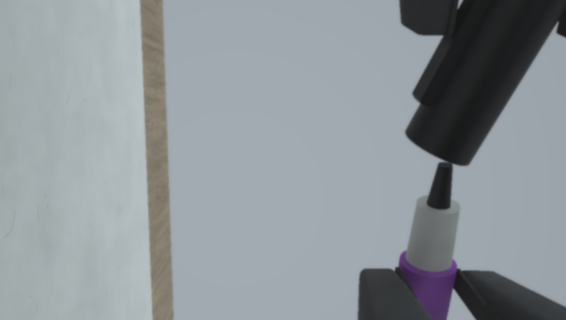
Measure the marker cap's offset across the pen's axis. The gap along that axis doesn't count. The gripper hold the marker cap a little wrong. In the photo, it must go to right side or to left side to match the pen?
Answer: Right side
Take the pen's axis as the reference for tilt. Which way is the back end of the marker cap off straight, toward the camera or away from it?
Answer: Away from the camera, by 8°.
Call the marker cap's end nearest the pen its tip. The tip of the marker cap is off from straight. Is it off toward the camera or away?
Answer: toward
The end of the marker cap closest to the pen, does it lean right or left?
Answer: It leans left.
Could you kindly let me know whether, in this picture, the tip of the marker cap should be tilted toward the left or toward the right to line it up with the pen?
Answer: The tip should be tilted toward the right.
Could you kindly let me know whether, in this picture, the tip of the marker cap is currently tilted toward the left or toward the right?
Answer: The tip is tilted toward the left.
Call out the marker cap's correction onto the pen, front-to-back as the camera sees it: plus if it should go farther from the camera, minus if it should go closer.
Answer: +1.0 mm
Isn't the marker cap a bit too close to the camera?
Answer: Yes
